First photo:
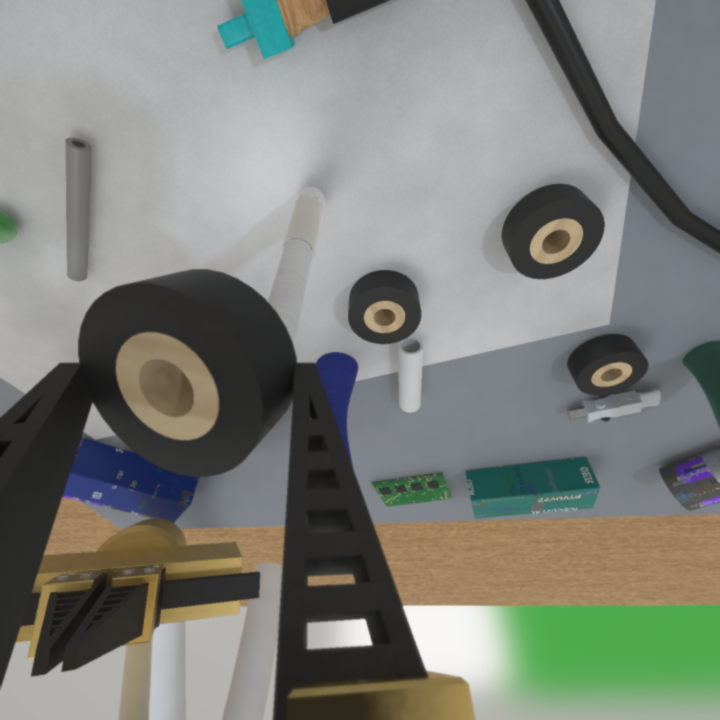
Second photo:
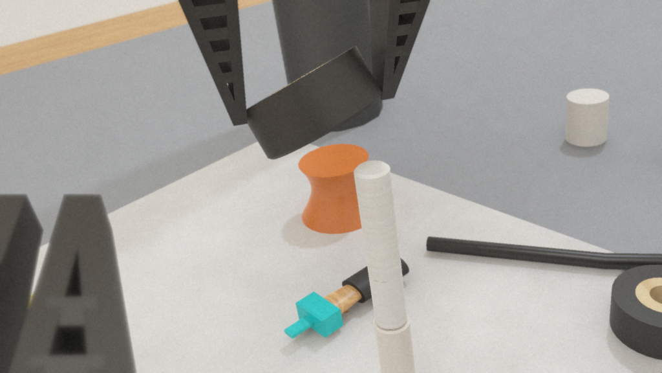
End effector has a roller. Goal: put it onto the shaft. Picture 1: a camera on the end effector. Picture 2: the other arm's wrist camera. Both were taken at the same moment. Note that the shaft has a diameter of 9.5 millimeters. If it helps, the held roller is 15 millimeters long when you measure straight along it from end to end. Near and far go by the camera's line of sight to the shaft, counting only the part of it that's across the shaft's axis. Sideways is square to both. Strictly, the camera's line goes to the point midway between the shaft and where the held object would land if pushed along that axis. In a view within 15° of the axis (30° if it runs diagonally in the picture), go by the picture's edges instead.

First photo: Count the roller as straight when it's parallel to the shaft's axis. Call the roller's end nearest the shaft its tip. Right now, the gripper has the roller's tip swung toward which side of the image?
Right
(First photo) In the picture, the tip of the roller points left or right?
right
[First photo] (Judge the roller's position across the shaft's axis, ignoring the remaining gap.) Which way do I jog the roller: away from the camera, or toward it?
away
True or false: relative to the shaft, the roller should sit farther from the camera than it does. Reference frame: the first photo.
True
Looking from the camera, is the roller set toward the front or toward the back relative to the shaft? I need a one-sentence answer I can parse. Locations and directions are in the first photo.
It is set toward the front.
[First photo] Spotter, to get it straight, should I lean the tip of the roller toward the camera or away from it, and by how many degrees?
Toward the camera, 16°
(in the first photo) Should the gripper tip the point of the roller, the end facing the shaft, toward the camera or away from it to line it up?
Toward the camera
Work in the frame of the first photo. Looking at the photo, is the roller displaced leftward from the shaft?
Yes
